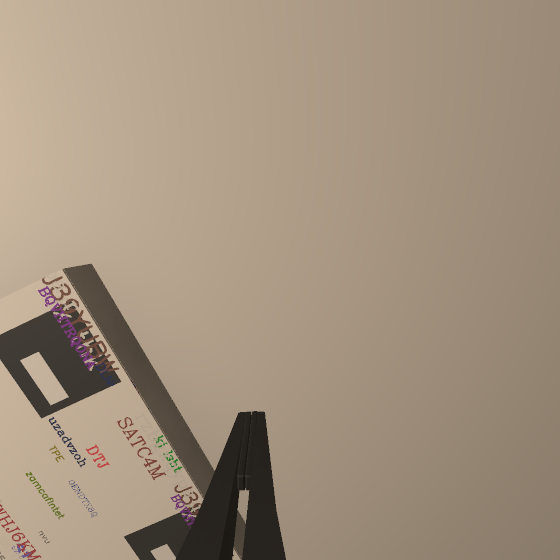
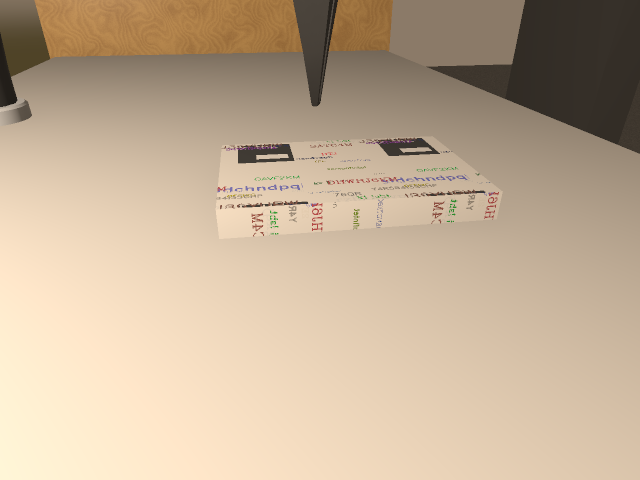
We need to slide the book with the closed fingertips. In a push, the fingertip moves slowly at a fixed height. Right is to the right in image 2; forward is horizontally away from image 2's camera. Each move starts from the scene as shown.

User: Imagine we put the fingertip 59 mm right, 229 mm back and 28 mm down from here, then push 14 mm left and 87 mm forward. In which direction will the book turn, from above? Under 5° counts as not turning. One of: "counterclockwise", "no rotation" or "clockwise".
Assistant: counterclockwise

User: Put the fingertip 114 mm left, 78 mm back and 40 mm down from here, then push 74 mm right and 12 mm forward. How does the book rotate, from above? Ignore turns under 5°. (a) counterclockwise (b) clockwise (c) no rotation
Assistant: b

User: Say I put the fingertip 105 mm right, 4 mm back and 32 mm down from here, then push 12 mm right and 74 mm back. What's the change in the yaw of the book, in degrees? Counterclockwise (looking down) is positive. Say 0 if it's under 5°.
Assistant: -16

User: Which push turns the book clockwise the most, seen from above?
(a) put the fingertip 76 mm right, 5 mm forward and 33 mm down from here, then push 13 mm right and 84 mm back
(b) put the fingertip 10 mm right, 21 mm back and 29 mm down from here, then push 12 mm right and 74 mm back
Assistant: (a)

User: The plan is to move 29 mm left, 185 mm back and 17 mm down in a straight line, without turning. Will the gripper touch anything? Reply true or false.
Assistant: false

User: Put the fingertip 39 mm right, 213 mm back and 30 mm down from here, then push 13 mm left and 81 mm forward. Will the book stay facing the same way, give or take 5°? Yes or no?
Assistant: Yes
